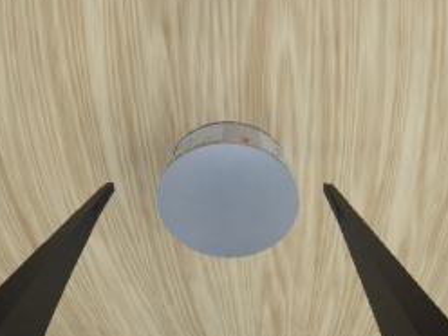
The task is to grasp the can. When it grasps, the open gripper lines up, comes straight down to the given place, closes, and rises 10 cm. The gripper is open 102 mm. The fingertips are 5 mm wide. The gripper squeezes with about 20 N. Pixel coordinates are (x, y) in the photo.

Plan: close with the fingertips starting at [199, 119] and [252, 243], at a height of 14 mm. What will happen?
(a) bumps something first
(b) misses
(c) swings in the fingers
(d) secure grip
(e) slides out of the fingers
d
